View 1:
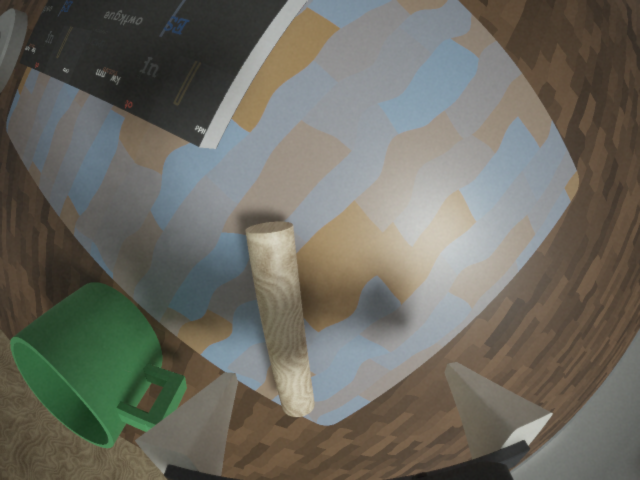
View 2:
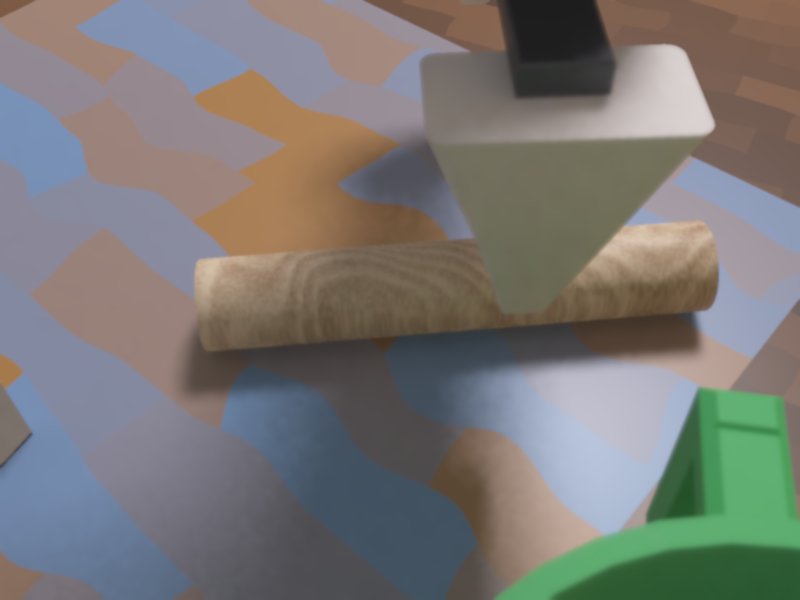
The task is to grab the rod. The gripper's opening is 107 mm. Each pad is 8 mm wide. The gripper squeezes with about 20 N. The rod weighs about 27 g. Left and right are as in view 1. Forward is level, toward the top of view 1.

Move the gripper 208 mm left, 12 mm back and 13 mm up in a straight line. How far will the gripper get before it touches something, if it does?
About 54 mm
